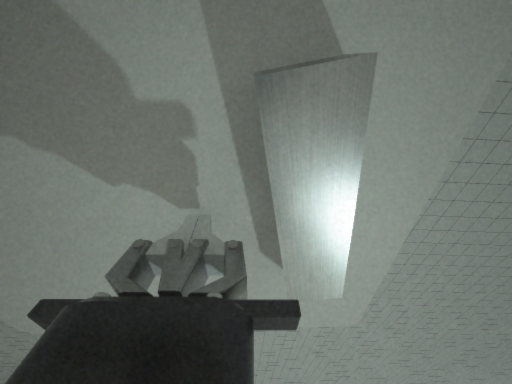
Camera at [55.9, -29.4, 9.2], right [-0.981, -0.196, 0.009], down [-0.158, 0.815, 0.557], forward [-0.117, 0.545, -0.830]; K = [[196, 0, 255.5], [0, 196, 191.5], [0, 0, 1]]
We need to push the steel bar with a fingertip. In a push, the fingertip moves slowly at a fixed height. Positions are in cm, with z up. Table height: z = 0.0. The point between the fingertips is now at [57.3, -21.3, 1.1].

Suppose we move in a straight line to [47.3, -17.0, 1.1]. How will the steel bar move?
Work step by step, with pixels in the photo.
The push goes from [201, 224] to [336, 285].
In the photo, it goes mostly right.
The center of mass is at [308, 211].
The push's line passes below the center of mass.
Pushing right, below the center of mass, turns it counterclockwise.
Answer: It slides, and turns counterclockwise by about 25° (seen from above).

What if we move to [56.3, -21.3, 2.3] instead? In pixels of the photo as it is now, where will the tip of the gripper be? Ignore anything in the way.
[214, 242]
